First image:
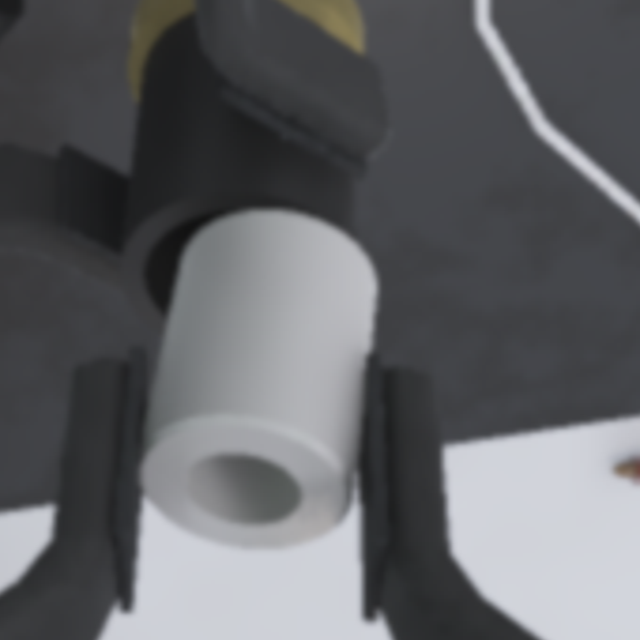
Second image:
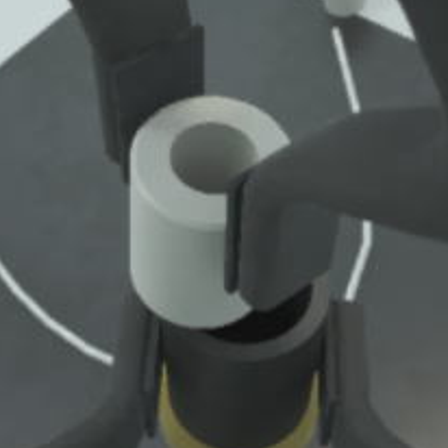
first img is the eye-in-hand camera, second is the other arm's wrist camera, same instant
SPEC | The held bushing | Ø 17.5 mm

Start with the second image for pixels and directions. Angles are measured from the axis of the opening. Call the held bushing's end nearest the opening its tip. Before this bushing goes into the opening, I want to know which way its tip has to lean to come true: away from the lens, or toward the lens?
Toward the lens
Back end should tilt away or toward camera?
away
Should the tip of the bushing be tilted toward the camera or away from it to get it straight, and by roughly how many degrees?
Toward the camera, 5°
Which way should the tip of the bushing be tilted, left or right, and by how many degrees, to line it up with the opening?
Right, 4 degrees
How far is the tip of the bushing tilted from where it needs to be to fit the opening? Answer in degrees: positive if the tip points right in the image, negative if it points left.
-4°
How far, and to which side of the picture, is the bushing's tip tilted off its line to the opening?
4° to the left
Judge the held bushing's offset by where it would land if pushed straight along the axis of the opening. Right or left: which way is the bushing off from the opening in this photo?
It's off to the left.
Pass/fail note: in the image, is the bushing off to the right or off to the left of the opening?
Off to the left
